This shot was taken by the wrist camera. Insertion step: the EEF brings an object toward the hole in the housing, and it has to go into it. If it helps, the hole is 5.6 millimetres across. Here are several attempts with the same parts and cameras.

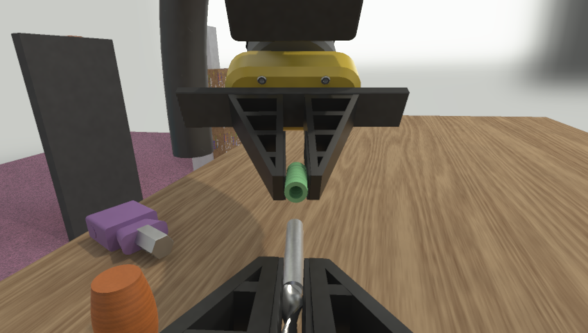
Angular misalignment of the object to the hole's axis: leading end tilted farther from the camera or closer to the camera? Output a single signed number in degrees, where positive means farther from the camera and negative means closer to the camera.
0

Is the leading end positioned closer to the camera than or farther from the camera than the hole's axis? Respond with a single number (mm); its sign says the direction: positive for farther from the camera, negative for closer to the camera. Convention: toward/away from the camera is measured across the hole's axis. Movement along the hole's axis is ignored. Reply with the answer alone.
0

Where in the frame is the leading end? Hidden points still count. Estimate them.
[294, 225]

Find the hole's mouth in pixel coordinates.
[295, 192]

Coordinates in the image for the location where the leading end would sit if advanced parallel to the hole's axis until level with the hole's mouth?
[295, 192]

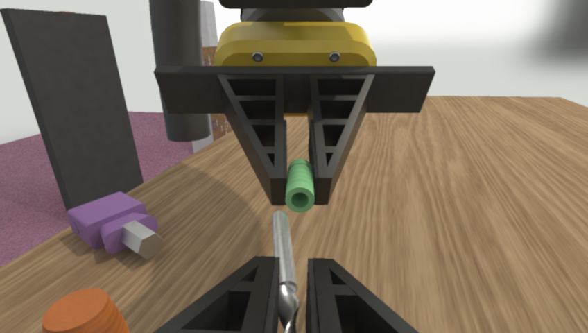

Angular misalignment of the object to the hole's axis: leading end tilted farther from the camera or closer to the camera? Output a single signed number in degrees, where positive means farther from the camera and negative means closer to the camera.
-2

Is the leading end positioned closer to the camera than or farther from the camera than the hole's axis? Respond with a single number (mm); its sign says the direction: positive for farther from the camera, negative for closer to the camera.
+6

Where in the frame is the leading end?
[279, 216]

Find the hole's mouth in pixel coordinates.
[299, 200]

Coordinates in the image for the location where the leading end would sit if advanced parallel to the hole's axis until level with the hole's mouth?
[279, 214]

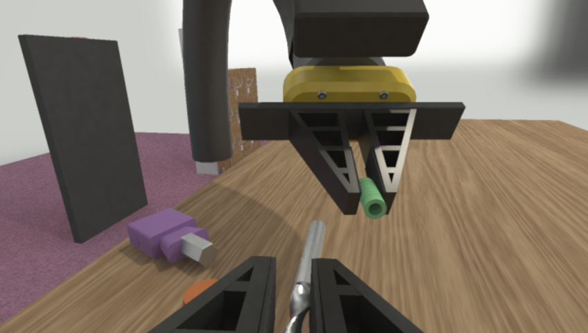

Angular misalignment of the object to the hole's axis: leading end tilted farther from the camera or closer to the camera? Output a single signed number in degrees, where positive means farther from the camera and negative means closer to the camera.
+3

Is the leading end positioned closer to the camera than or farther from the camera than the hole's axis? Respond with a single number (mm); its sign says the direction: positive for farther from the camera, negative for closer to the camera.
-15

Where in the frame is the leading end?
[317, 226]

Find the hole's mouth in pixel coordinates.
[375, 209]

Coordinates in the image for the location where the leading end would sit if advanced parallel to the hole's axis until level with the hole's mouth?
[314, 191]

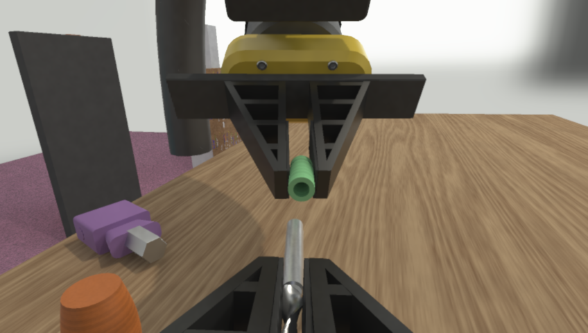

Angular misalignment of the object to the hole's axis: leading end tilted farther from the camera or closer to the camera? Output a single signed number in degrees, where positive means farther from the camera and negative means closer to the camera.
0

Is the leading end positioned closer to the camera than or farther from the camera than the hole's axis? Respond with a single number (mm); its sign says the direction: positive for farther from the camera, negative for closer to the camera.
+8

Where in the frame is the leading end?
[294, 225]

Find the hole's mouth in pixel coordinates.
[301, 189]

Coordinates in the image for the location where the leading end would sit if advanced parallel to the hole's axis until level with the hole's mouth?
[295, 211]

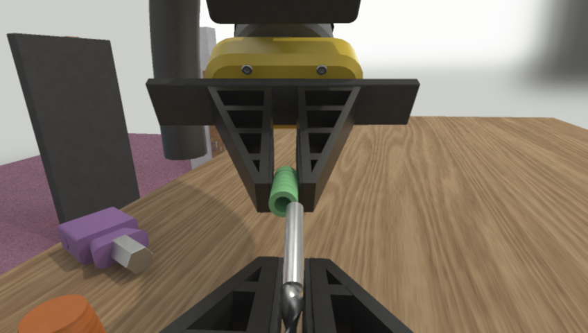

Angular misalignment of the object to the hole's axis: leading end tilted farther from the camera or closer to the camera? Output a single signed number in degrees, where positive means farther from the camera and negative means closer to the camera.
-13

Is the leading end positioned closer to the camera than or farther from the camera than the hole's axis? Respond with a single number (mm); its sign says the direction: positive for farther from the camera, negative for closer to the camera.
0

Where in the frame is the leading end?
[294, 207]

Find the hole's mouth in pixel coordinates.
[283, 204]

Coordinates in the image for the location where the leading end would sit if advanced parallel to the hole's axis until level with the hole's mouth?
[294, 206]

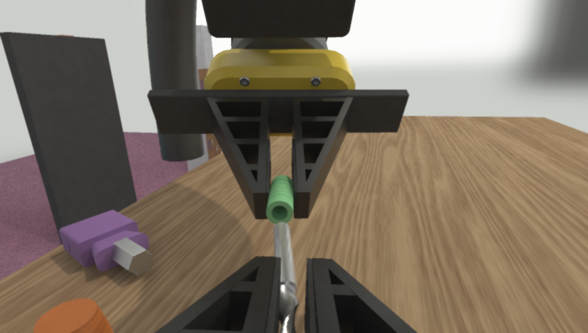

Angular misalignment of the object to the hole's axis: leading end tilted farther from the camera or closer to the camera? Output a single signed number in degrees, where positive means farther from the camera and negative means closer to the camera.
+3

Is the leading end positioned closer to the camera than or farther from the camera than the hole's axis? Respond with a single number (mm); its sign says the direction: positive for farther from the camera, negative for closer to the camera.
+2

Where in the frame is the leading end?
[281, 228]

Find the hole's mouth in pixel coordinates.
[279, 212]

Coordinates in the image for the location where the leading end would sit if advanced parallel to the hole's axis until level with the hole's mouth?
[282, 219]
